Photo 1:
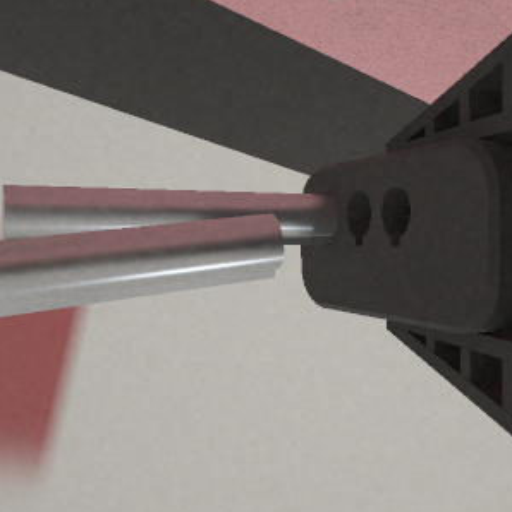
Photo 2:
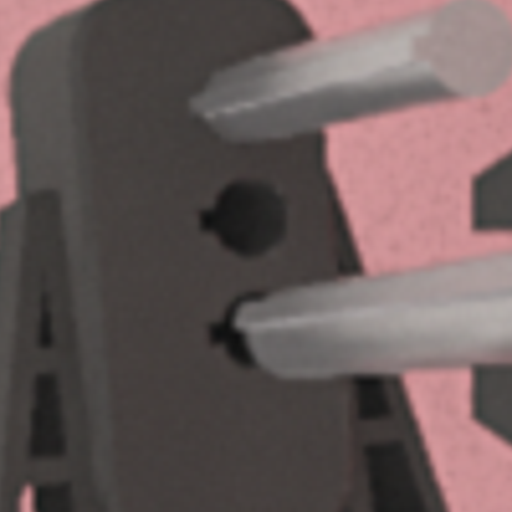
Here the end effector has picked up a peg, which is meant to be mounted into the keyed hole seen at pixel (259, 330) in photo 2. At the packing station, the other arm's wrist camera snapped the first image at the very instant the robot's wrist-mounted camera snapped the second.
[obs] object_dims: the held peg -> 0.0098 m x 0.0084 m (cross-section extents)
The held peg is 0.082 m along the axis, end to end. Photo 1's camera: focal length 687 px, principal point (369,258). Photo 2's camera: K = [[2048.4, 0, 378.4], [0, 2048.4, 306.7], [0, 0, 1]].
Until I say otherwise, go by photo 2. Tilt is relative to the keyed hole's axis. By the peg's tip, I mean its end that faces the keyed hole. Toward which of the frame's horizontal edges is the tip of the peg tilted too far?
Toward the bottom edge
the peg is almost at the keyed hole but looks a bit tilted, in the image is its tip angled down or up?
its tip is angled down.
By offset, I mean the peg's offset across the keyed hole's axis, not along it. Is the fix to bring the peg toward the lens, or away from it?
Away from the lens, 5 mm.
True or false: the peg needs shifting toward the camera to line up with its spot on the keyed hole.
False
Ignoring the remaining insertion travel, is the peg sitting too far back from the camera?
No.
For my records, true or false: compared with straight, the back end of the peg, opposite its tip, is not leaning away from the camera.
True
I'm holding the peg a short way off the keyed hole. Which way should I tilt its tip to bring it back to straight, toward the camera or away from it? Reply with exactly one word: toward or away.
toward
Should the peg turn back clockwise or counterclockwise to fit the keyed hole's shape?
counterclockwise
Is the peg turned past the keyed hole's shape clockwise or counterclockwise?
clockwise
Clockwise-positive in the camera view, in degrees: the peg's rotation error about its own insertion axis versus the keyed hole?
24°
